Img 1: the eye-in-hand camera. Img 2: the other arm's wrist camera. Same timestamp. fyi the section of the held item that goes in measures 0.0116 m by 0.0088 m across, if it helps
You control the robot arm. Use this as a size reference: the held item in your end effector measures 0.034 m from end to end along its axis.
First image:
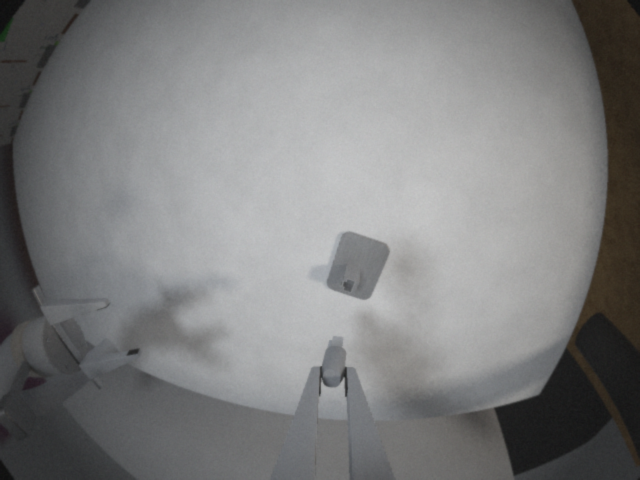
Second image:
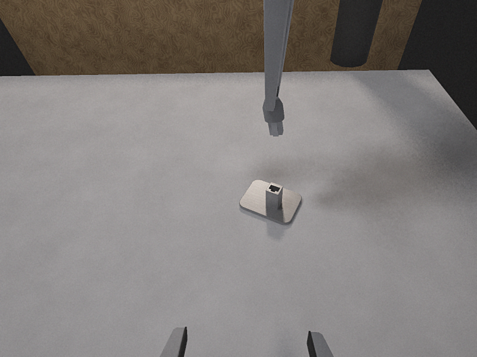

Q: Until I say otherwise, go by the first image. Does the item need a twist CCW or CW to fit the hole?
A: It needs a 14° twist CW.

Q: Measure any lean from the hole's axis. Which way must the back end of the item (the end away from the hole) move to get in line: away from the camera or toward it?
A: Away from the camera
